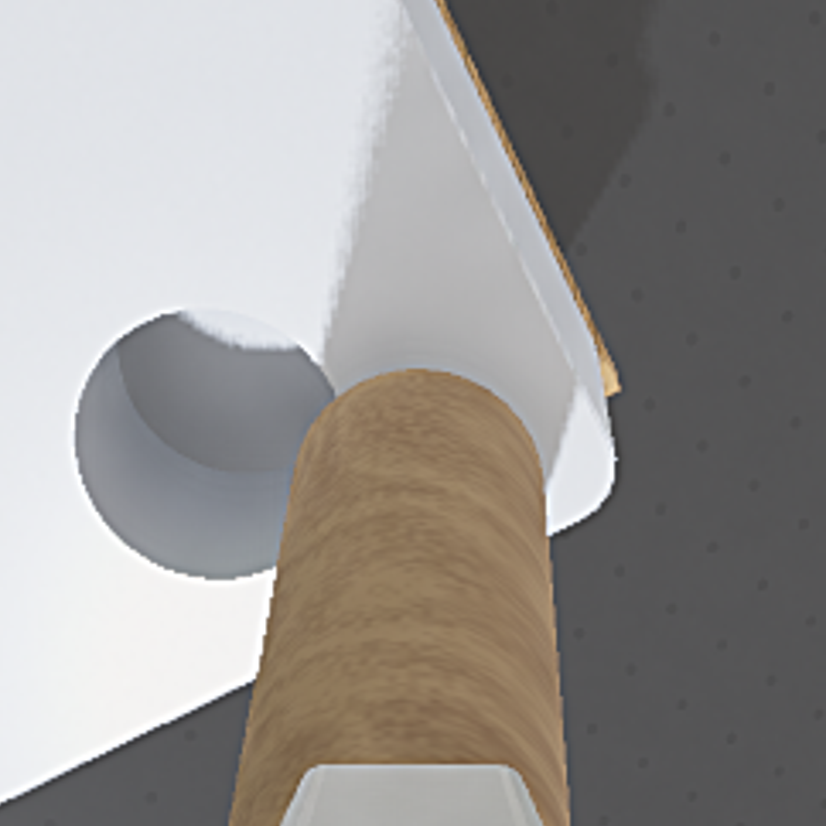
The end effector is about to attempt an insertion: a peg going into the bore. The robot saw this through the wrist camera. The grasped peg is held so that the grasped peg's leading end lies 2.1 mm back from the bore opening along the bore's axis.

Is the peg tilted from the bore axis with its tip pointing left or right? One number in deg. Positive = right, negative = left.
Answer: 0
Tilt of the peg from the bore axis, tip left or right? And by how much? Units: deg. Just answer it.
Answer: 0°
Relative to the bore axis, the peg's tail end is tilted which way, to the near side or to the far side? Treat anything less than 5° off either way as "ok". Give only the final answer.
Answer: ok
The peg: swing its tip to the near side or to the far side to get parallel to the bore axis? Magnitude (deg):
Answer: 1° to the far side
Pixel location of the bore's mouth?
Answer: [211, 449]
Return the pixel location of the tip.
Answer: [418, 495]
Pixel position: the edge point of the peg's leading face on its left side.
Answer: [294, 470]
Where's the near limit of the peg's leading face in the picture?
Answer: [443, 371]
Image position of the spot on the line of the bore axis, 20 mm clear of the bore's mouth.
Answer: [190, 521]
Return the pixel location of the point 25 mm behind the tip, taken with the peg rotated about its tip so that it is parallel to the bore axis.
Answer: [413, 591]
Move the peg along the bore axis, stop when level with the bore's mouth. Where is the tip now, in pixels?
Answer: [418, 487]
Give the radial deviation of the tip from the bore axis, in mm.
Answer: 21
